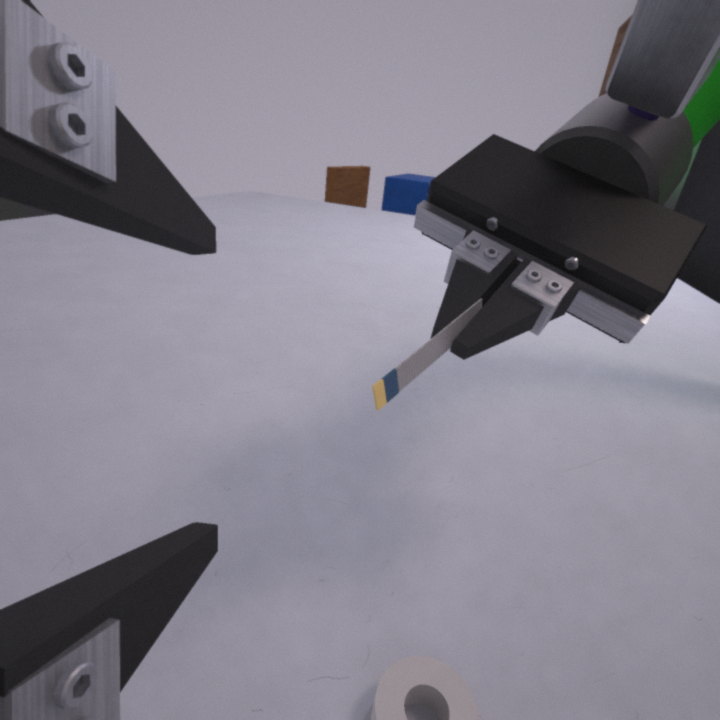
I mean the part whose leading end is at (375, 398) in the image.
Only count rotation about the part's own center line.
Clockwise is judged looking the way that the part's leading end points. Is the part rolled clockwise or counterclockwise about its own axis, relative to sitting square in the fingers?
Clockwise

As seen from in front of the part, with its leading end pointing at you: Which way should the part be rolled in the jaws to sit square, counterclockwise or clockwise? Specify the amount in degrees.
Clockwise, 17.4°

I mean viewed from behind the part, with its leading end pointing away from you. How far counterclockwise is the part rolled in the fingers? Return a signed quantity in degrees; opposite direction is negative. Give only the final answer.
-17.4
